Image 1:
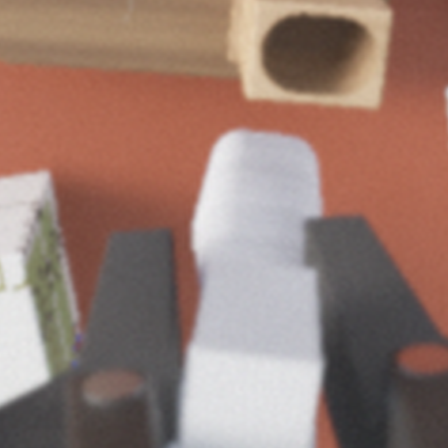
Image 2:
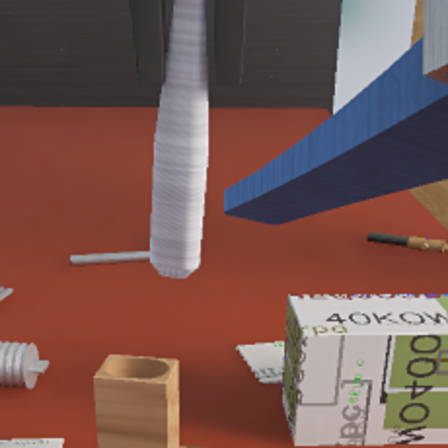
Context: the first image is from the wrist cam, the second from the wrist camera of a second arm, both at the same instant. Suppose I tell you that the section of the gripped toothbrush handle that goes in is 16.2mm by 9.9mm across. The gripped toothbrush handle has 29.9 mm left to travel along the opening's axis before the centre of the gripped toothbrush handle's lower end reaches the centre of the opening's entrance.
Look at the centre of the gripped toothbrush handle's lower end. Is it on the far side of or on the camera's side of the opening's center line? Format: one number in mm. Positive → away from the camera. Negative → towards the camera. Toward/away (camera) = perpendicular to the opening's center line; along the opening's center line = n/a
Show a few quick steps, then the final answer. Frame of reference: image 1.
Image 1: leading end at (265, 159), opening at (319, 55)
Image 2: leading end at (173, 273), opening at (136, 367)
Let g be the gap along the axis, d the offset away from image 1's camera, and s the offset to the right in image 1
s ≈ -14.0 mm
In image 1 it looks 11.5 mm out along the axis: 0.26 g + 0.96 d + 0.12 s = 11.5
In image 2 it looks 30.3 mm out along the axis: 0.9 g + 0.43 d - 0.05 s = 30.3
Solving: g = 30.2 mm, d = 5.5 mm
Answer: +5.5
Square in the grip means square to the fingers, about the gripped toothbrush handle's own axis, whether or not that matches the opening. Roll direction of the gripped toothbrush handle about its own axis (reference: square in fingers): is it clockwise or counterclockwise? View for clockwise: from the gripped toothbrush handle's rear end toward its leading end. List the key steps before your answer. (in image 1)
Across its leading end, its midline runs from (234, 155) to (295, 162)
Square in the fingers, that would run from (234, 160) to (295, 157)
So it's rolled about 10° clockwise
Answer: Clockwise
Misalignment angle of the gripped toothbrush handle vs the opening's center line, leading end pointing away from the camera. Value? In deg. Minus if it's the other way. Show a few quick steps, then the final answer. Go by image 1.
Leading end at (265, 159)
50 mm back along its center line: (257, 254)
If it were straight, that would be at (290, 290)
The difference has a component of 43.5 px towards the camera
At about 7.64 px/mm, that's 43.5 / 7.64 = 5.7 mm
Its rear end leans asin(5.7 / 50) = 7° that way, so its leading end points away from the camera
Answer: +7
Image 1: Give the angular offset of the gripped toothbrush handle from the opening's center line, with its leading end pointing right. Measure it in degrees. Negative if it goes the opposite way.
+3
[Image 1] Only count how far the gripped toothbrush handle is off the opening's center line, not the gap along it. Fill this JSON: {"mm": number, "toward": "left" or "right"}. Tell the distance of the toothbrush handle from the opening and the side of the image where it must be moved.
{"mm": 14.0, "toward": "right"}
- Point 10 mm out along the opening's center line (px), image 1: (325, 68)
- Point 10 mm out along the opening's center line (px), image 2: (135, 340)
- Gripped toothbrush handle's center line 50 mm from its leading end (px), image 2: (183, 114)
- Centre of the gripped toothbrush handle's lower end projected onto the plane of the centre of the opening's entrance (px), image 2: (174, 356)
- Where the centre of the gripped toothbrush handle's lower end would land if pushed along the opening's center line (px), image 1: (254, 107)
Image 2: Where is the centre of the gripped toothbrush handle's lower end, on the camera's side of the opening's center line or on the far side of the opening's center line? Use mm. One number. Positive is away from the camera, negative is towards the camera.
+7.9
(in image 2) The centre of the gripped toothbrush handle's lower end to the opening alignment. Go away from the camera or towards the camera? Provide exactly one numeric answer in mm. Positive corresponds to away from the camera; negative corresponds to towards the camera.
-7.9
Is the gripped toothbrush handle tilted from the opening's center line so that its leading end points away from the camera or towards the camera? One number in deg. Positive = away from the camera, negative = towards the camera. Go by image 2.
+6
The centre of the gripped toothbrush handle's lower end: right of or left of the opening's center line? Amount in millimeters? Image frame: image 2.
Right, 13.0 mm
